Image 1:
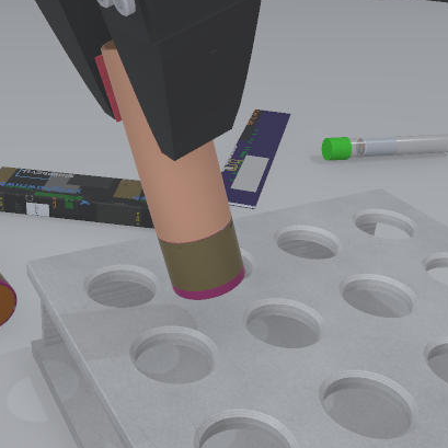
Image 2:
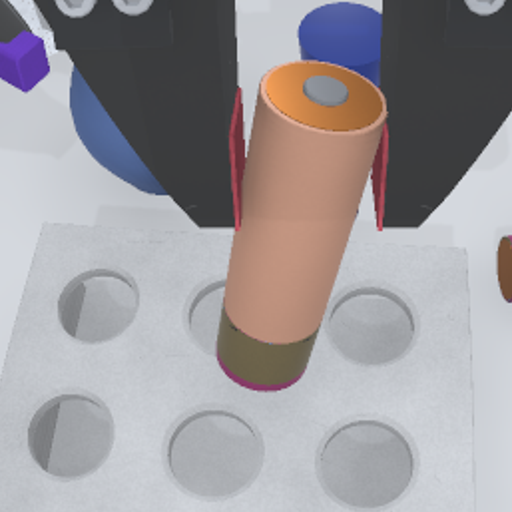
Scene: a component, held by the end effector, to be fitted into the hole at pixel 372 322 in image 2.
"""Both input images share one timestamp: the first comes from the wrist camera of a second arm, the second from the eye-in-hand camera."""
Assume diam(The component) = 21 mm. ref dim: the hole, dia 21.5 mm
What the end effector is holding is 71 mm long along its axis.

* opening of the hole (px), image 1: (122, 284)
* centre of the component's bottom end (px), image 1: (208, 279)
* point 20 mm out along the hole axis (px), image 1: (122, 228)
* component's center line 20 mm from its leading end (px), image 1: (192, 217)
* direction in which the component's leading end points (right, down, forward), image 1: [0.26, 0.87, 0.41]
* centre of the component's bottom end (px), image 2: (262, 353)
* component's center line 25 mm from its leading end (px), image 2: (279, 281)
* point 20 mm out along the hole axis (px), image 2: (379, 285)
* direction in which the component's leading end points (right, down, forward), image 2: [-0.19, 0.75, 0.64]
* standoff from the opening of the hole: 13.5 mm
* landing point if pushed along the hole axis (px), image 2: (265, 374)
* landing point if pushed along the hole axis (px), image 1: (205, 318)
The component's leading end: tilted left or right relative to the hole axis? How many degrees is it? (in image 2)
10° left
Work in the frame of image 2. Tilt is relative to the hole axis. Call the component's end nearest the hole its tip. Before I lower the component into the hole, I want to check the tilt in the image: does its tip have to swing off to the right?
Yes
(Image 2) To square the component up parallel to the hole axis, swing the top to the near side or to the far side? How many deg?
14° to the near side
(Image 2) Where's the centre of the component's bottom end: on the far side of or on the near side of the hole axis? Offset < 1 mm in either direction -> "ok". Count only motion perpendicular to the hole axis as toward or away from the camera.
near side
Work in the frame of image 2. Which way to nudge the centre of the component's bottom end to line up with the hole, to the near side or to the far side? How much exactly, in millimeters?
14.9 mm to the far side
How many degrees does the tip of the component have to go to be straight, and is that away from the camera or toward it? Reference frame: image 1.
2°, away from the camera
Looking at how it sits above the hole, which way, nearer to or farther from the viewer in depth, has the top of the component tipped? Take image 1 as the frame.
Away from the viewer
